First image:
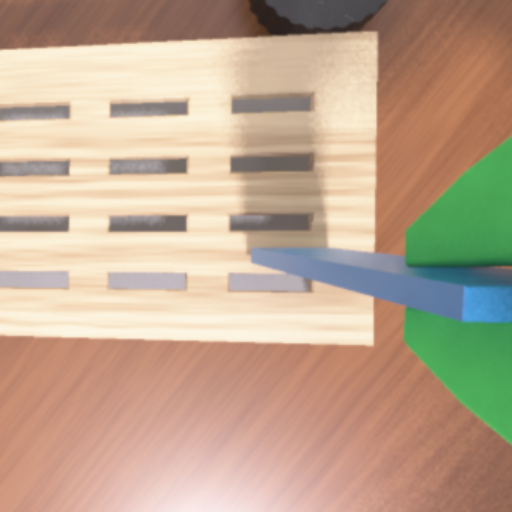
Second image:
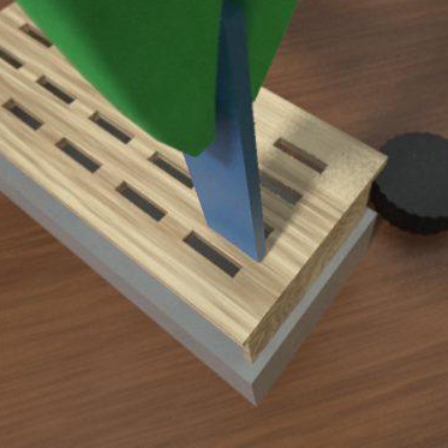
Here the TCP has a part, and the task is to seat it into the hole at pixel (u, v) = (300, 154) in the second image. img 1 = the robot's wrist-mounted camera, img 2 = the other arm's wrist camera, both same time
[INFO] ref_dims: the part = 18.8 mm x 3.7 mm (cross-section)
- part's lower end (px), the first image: (291, 255)
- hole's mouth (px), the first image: (272, 102)
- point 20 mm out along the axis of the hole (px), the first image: (290, 79)
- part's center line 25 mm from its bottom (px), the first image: (326, 261)
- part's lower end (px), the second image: (236, 239)
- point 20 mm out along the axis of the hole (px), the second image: (301, 115)
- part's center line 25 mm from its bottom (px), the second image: (228, 204)
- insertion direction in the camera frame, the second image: [0.02, 0.58, 0.82]
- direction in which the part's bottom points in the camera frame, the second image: [0.02, 0.48, 0.88]
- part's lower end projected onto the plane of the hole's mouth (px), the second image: (237, 244)
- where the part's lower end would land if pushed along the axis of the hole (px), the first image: (288, 255)
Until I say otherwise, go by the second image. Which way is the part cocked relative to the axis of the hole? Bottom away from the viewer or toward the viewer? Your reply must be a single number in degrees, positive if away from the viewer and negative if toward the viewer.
6
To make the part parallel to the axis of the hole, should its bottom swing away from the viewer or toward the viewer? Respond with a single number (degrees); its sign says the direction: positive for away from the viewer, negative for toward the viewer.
-6
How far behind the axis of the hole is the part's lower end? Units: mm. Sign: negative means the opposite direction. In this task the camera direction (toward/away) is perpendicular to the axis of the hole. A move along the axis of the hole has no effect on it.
-32
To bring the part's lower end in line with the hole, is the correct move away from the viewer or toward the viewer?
away
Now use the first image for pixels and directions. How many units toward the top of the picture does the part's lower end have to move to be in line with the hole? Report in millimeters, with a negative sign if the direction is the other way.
38
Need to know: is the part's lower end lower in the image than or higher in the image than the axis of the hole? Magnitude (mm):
38 mm lower
